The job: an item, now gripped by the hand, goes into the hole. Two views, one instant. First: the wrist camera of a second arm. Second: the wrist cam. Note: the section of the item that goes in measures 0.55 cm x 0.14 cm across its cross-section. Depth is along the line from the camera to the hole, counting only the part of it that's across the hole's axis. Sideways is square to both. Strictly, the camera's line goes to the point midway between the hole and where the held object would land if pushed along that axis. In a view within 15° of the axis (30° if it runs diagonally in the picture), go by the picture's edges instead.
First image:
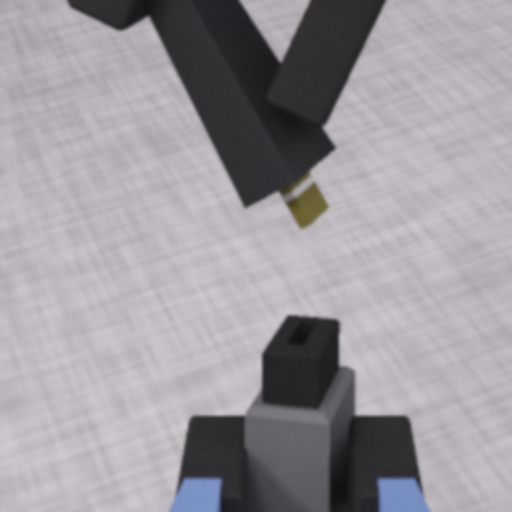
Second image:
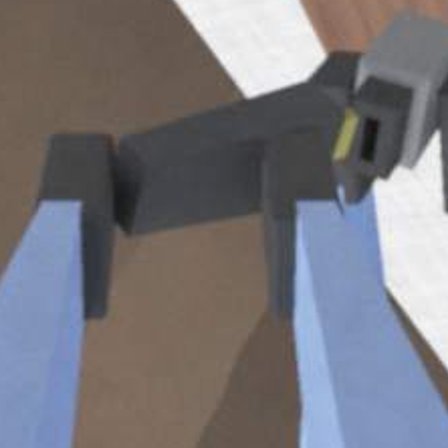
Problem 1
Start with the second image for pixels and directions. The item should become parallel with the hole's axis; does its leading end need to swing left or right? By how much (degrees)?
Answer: 30° left
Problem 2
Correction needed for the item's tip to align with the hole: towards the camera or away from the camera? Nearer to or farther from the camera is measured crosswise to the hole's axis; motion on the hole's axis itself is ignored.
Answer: away
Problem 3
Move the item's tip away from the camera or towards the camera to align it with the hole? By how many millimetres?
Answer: 5.9 mm away
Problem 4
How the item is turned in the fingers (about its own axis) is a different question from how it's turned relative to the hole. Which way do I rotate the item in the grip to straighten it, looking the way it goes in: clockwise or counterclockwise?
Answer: counterclockwise
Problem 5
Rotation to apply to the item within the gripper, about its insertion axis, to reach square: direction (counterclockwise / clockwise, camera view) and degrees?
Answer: counterclockwise, 21°
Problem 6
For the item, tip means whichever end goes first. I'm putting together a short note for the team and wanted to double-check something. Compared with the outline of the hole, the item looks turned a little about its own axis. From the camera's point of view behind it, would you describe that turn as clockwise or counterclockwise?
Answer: Clockwise
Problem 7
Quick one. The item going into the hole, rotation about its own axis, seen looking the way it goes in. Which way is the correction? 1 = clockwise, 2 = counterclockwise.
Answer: 2
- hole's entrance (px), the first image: (301,333)
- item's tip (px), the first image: (315,218)
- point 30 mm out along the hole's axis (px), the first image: (300,46)
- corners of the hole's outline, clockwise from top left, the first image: (300,321), (317,323), (303,345), (286,344)
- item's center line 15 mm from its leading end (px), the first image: (243,94)
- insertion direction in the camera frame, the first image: [0.00, 0.94, 0.34]
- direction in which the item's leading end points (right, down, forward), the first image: [0.50, 0.86, 0.14]
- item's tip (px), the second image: (348,132)
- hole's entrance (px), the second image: (369,139)
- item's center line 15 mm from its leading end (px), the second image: (238,159)
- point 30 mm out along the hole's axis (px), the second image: (275,273)
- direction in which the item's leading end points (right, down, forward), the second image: [0.83, -0.12, 0.55]
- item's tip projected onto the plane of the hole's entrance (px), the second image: (377,92)
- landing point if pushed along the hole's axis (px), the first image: (315,310)
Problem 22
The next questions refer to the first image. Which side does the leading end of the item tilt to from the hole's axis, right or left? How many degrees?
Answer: 30° right
